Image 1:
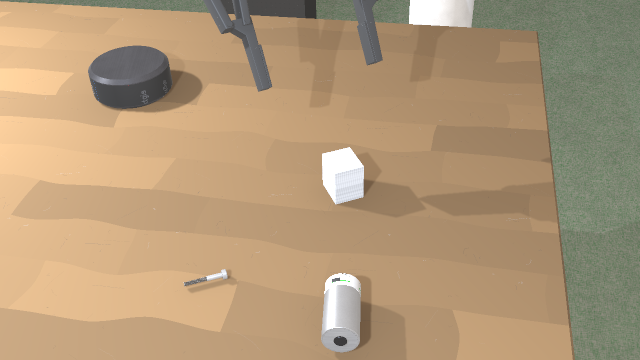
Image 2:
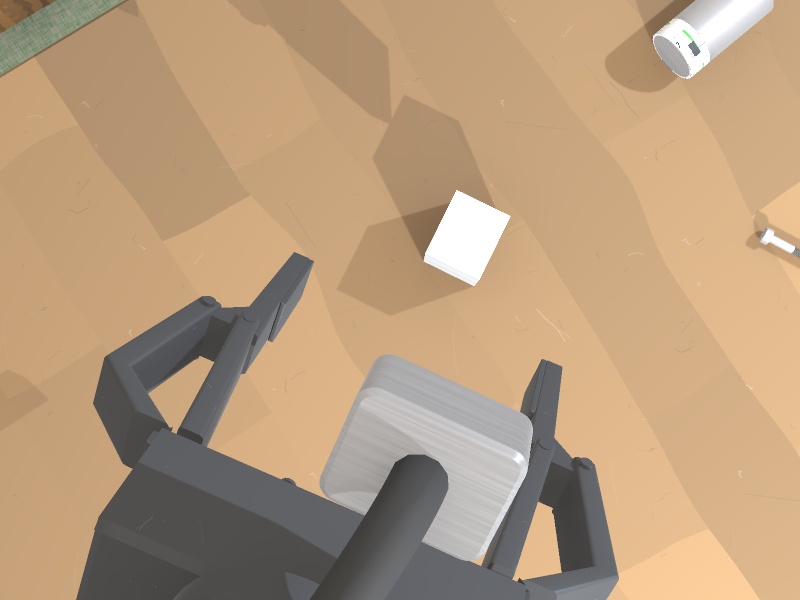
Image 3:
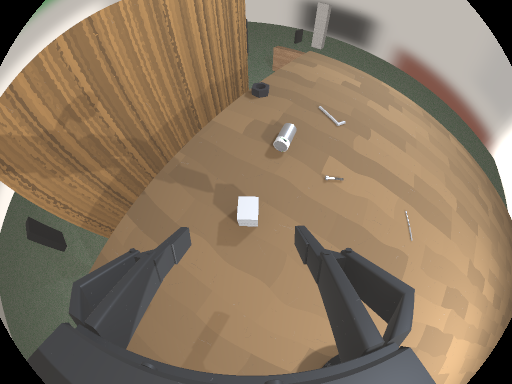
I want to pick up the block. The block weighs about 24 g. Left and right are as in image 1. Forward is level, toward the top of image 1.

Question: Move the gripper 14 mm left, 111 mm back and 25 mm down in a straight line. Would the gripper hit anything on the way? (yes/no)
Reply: no
